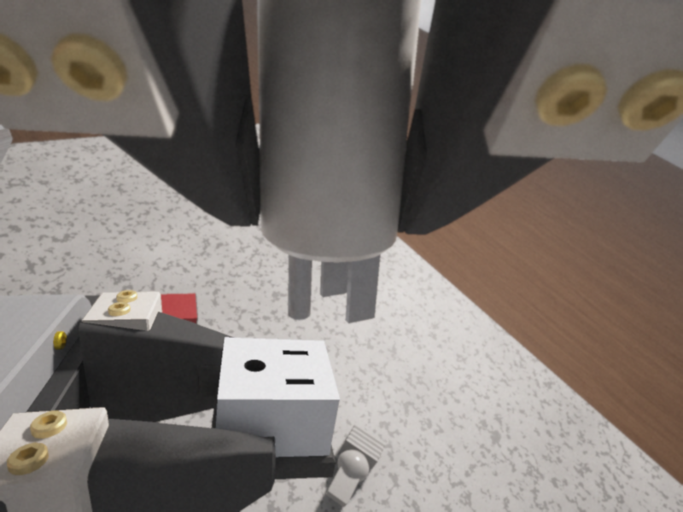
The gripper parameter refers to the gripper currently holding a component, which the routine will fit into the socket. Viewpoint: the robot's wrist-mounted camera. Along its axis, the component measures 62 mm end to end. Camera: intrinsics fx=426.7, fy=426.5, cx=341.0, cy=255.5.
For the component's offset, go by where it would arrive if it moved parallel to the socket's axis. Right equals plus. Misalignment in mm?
9.0 mm

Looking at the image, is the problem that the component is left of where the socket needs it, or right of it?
It's right of it.

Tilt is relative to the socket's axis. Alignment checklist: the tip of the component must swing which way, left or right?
left

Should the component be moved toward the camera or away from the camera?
away from the camera

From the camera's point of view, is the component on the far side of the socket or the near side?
The near side

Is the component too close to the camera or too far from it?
Too close

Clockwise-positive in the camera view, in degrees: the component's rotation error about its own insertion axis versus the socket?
-16°
